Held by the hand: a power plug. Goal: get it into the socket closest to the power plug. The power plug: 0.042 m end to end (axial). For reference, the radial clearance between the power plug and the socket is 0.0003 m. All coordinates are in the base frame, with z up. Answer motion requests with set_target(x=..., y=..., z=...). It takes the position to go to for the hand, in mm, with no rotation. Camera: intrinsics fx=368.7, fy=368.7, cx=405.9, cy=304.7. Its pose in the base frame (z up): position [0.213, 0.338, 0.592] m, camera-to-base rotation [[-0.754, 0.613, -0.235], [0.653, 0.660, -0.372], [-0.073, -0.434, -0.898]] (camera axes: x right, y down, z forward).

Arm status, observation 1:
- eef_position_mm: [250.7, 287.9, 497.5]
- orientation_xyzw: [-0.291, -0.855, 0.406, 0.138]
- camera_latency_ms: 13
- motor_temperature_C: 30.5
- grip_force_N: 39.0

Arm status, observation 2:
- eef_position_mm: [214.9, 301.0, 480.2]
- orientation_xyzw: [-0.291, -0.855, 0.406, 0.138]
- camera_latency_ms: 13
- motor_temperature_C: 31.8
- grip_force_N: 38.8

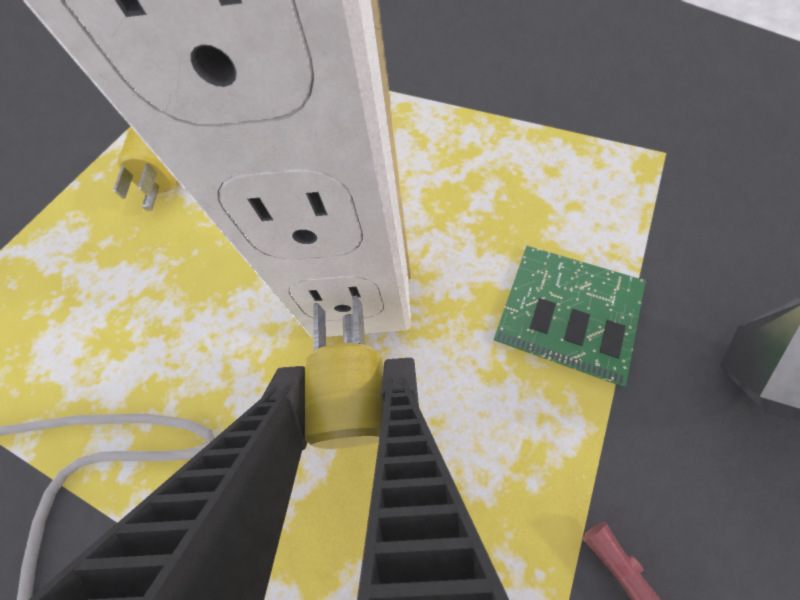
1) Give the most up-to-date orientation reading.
[-0.291, -0.855, 0.406, 0.138]

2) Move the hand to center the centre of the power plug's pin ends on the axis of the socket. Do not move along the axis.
set_target(x=216.0, y=300.1, z=481.0)

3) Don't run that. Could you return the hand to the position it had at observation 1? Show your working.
Now at [214.9, 301.0, 480.2]
Move by [35.8, -13.1, 17.3]
x: 214.9 + 35.8 = 250.7
y: 301.0 - 13.1 = 287.9
z: 480.2 + 17.3 = 497.5
=> set_target(x=250.7, y=287.9, z=497.5)
